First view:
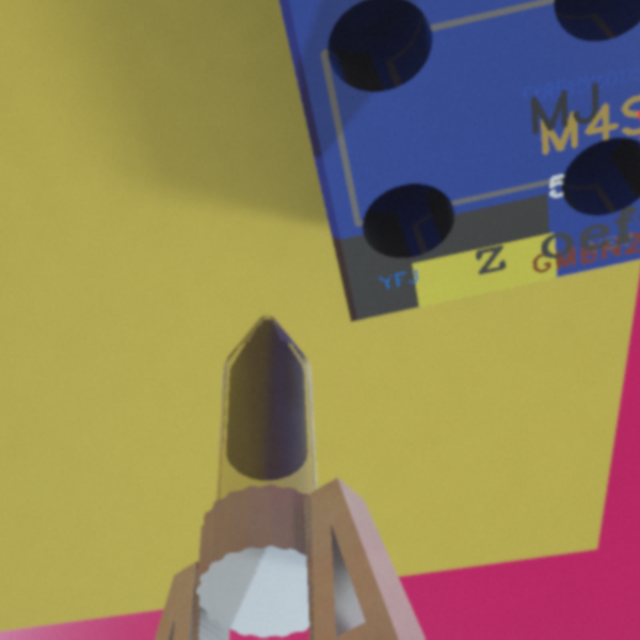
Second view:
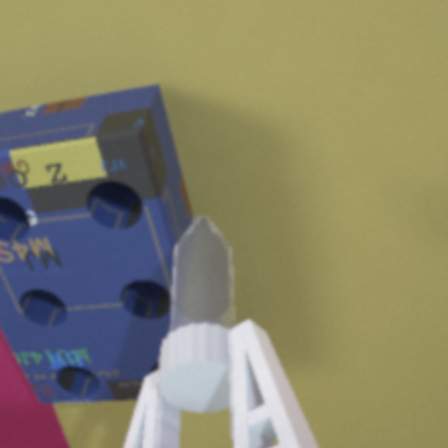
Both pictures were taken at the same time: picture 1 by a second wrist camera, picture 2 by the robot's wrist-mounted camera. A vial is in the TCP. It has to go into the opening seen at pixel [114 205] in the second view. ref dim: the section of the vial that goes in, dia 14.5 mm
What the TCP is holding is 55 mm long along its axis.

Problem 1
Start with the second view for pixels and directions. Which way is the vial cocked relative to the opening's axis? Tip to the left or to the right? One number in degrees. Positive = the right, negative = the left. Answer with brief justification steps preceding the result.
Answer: Tip at (203, 220)
50 mm back along its center line: (203, 367)
If it were straight, that would be at (182, 356)
The difference has a component of 24.0 px to the right
At about 4.79 px/mm, that's 24.0 / 4.79 = 5.0 mm
Its back end leans asin(5.0 / 50) = 6° that way, so its tip points to the left
Answer: -6

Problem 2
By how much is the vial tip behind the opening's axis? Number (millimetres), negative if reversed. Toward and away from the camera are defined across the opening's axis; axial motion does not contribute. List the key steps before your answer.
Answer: The second view: tip at (203, 220), opening at (114, 205)
The first view: tip at (266, 323), opening at (408, 221)
Let g be the gap along the axis, d the offset away from the second view's camera, and s the offset to the right in the second view
s ≈ 25.2 mm
In the second view it looks -4.3 mm out along the axis: 0.58 g + 0.81 d - 0.09 s = -4.3
In the first view it looks 9.1 mm out along the axis: 0.63 g - 0.65 d - 0.43 s = 9.1
Solving: g = 16.7 mm, d = -14.5 mm
Answer: -14.5

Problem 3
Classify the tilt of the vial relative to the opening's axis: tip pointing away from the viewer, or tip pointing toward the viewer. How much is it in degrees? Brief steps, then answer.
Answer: Tip at (203, 220)
50 mm back along its center line: (203, 367)
If it were straight, that would be at (182, 356)
The difference has a component of 7.7 px away from the viewer
At about 3.27 px/mm, that's 7.7 / 3.27 = 2.4 mm
Its back end leans asin(2.4 / 50) = 3° that way, so its tip points toward the viewer
Answer: 3 degrees toward

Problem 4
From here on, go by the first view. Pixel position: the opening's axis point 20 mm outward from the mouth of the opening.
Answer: (432, 291)

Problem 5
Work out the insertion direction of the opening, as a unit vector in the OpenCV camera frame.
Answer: [-0.09, -0.58, 0.81]

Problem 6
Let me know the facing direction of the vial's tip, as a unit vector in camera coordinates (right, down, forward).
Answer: [0.00, -0.52, 0.85]

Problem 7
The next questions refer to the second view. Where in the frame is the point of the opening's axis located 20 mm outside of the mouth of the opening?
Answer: (100, 245)

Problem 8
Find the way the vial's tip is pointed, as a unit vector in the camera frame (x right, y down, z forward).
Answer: [0.00, -0.52, 0.85]

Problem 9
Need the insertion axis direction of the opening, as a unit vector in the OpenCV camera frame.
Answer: [0.09, -0.46, 0.88]

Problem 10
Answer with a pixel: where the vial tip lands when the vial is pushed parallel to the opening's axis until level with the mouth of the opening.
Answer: (208, 187)

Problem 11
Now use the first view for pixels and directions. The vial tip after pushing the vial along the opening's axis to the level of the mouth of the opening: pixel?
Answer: (259, 262)

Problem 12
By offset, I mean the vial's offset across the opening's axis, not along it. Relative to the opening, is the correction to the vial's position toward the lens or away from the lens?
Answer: Toward the lens

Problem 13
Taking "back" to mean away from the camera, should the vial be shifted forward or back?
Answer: forward
